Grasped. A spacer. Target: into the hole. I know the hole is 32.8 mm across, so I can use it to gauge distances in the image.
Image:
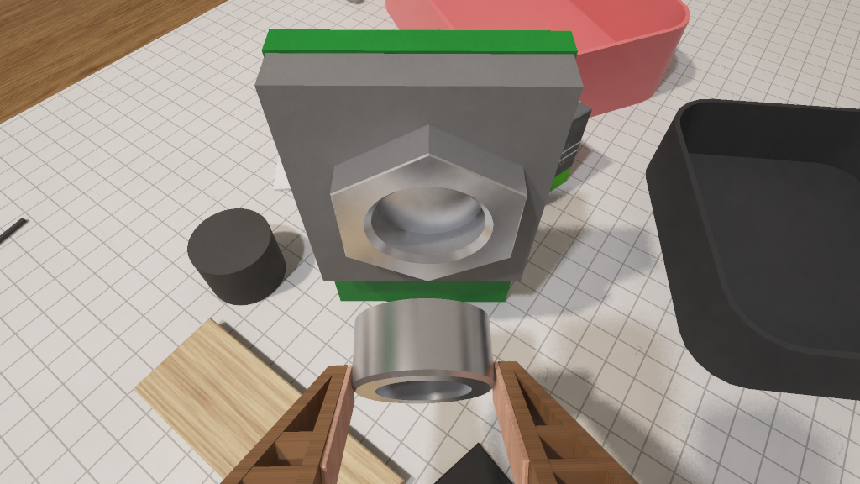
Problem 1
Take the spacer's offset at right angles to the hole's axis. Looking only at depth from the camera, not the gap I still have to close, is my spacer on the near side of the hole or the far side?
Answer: It's on the near side.

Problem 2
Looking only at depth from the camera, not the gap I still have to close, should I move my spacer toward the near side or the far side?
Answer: Toward the far side.

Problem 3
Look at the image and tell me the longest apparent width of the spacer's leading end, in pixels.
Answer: 134 px

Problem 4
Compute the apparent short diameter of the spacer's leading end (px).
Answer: 44 px

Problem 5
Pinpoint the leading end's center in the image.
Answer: [422, 323]

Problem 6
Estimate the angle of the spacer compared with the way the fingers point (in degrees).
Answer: 46.2°

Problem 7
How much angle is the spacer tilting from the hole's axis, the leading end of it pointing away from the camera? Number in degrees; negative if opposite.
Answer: -6.1

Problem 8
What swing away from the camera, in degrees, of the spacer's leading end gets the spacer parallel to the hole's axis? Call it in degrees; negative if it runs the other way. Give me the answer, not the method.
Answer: 6.1

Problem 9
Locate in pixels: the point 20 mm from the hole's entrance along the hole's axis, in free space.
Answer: [428, 291]

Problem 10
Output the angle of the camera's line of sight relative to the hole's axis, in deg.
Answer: 53.6°

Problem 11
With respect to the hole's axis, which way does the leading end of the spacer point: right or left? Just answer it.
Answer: Left

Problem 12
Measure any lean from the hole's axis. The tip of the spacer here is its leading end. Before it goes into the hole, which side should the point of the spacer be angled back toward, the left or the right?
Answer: It should be angled back toward the right.

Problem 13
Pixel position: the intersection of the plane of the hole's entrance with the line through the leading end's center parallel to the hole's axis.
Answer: [423, 220]

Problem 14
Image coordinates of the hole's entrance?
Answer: [428, 229]

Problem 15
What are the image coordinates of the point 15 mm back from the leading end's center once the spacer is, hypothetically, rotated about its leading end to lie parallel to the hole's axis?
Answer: [421, 385]

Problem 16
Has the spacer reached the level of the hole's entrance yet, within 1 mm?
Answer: No

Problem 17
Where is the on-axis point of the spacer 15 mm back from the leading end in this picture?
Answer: [423, 387]

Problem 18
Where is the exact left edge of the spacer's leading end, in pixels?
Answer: [355, 324]

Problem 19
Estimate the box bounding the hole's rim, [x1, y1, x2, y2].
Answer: [370, 192, 486, 260]
